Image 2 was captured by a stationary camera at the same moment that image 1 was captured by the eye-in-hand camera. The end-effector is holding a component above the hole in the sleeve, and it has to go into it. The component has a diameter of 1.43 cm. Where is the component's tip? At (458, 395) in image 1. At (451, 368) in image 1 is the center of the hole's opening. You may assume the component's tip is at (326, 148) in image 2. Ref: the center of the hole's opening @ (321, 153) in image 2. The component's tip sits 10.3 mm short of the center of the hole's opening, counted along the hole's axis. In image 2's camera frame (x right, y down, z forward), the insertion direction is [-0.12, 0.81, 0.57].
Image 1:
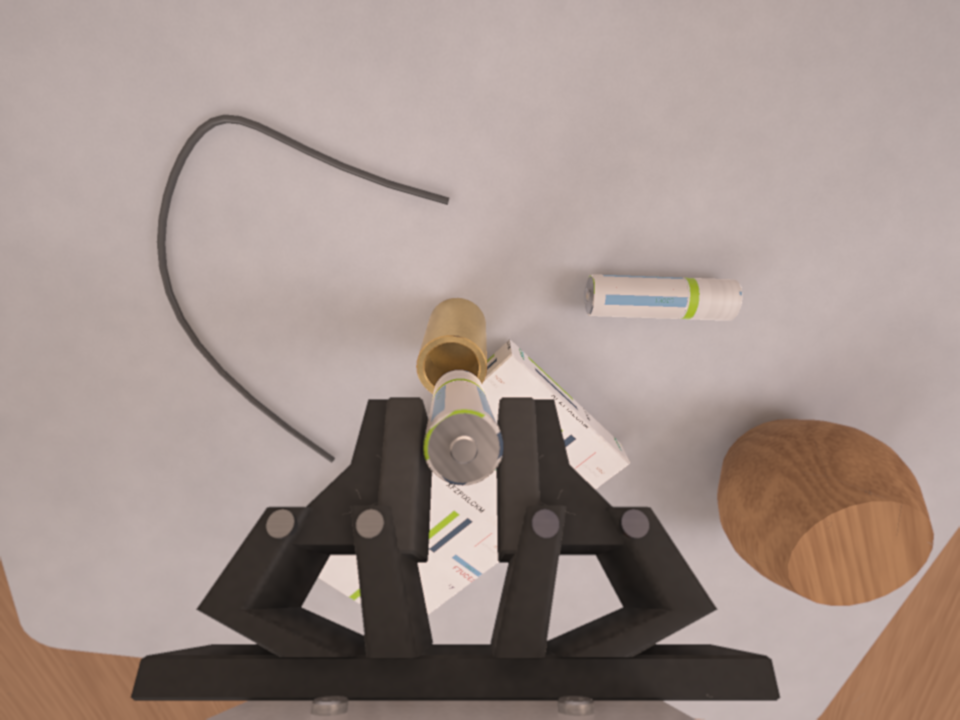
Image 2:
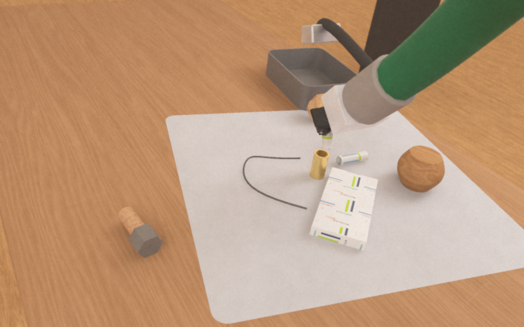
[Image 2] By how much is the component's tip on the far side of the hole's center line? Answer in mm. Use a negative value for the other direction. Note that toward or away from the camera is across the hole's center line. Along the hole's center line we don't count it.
-1
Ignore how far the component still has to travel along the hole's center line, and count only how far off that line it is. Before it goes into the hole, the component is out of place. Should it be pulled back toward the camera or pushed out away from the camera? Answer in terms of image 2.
Pushed out
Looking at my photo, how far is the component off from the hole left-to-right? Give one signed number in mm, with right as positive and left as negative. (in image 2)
+4 mm
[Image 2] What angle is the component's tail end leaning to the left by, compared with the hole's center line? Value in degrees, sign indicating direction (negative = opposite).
8
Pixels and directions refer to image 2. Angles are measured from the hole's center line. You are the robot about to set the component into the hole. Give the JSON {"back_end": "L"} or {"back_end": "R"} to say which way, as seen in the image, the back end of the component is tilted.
{"back_end": "L"}
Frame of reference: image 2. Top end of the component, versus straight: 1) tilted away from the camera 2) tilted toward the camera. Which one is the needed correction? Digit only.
2
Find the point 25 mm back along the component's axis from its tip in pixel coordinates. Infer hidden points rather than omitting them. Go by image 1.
(460, 415)
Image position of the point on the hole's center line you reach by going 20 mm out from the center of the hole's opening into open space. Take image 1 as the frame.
(447, 400)
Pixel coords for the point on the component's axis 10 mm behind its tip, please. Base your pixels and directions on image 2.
(326, 141)
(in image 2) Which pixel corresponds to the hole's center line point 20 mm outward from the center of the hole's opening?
(324, 141)
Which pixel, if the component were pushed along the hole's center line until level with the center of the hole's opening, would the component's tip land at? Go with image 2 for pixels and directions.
(324, 154)
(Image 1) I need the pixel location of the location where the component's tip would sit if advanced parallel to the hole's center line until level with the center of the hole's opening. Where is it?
(460, 379)
